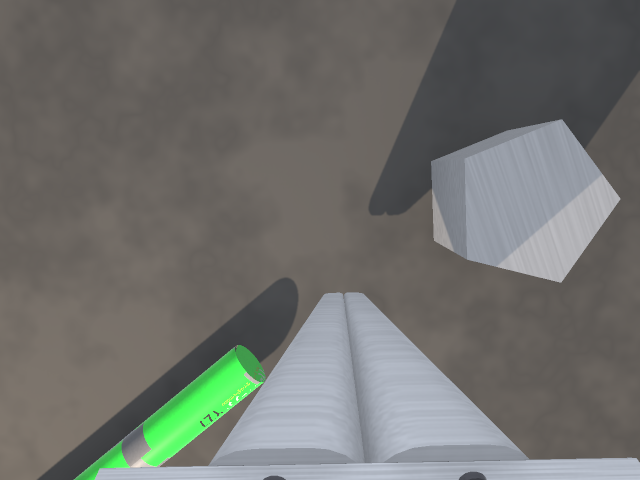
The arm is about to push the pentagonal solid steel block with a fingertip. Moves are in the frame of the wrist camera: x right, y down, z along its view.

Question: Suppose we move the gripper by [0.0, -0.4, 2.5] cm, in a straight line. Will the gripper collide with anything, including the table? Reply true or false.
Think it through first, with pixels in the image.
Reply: Path of the gripper's tip: [343, 297] to [339, 279]
Height above the table: 1.6 cm to -1.0 cm
After 1.6 cm, a finger hits the table at [336, 290].
Answer: true
